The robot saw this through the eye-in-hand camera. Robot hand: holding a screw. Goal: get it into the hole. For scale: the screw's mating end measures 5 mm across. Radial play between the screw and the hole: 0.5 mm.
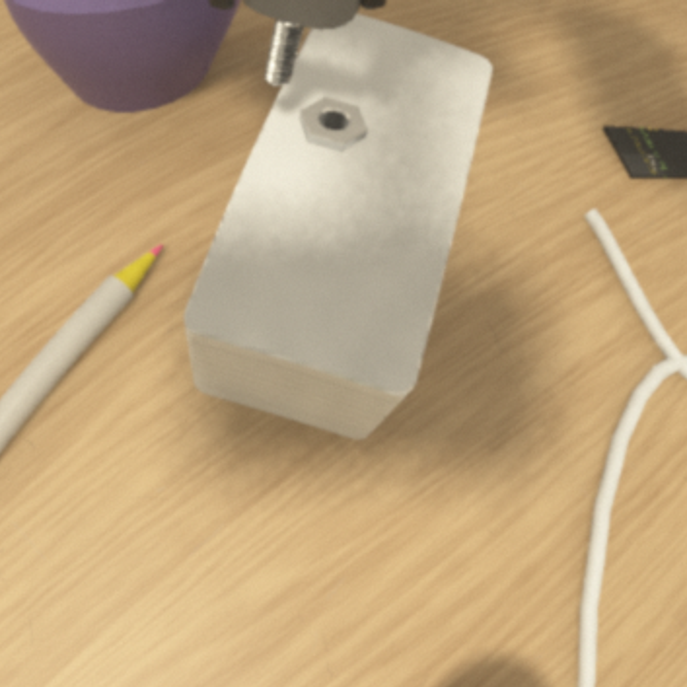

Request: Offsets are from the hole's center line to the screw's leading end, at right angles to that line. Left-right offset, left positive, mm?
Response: 12.1 mm

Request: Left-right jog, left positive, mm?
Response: -12.1 mm

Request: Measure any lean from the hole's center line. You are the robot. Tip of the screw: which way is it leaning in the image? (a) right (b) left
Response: b

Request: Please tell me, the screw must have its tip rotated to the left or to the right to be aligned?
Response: To the right.

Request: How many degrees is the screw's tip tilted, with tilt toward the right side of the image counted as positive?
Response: -3.0°

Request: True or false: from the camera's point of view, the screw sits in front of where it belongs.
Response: True
